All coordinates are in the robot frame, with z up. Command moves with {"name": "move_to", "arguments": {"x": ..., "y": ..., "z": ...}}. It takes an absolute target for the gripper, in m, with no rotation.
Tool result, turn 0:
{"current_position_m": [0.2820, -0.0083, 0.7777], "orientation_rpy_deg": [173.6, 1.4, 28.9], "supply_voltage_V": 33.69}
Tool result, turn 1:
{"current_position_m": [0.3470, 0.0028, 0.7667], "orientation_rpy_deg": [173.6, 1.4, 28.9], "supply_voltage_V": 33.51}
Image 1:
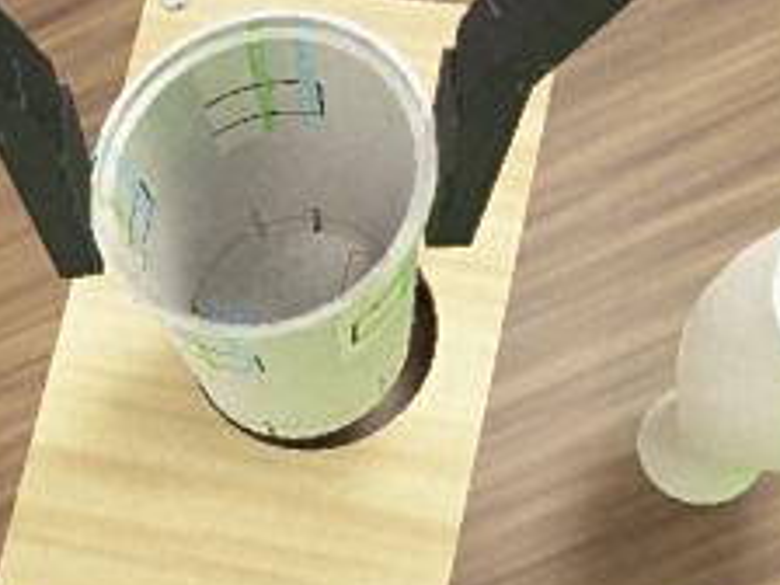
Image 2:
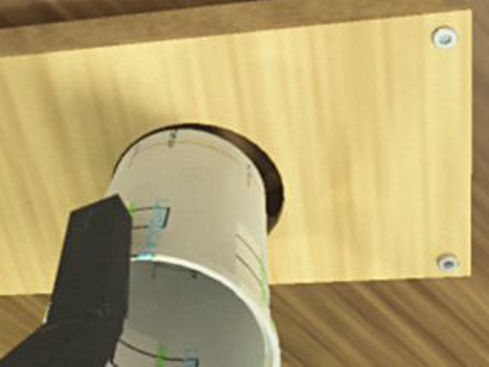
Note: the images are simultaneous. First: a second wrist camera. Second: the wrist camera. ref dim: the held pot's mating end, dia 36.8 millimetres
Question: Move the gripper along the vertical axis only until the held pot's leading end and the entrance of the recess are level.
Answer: {"name": "move_to", "arguments": {"x": 0.3470, "y": 0.0028, "z": 0.7644}}
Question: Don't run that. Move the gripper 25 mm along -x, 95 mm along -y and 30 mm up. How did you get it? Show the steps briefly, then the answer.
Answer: Now at [0.3470, 0.0028, 0.7667]
Move by [-0.0250, -0.0950, 0.0300]
x: 0.3470 - 0.0250 = 0.3220
y: 0.0028 - 0.0950 = -0.0922
z: 0.7667 + 0.0300 = 0.7967
Final answer: {"name": "move_to", "arguments": {"x": 0.3220, "y": -0.0922, "z": 0.7967}}
